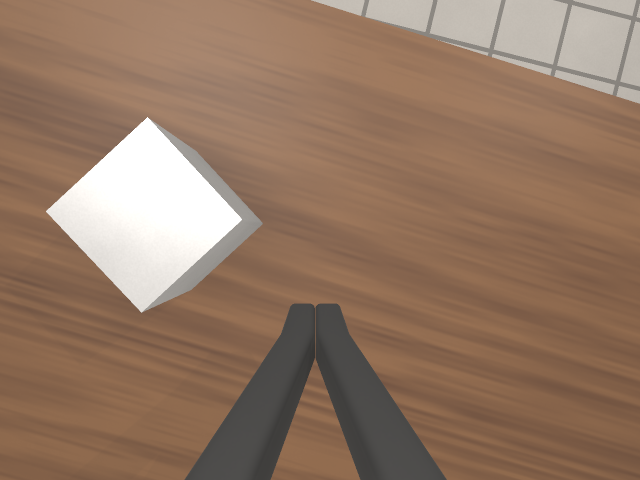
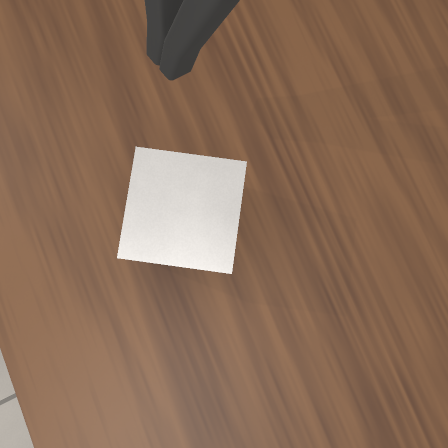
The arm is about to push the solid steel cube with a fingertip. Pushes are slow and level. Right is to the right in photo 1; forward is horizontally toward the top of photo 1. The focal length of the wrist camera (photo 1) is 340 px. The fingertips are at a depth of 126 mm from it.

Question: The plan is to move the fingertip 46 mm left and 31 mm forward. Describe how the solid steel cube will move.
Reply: It slides along with almost no turn.

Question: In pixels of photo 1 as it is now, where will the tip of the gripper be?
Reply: (189, 236)

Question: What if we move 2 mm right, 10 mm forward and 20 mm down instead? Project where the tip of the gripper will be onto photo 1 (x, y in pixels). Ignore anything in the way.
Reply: (319, 285)

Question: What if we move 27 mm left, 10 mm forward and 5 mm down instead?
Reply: (244, 290)

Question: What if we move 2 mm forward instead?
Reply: (315, 314)

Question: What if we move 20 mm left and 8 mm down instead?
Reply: (264, 314)

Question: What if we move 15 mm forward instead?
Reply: (315, 280)
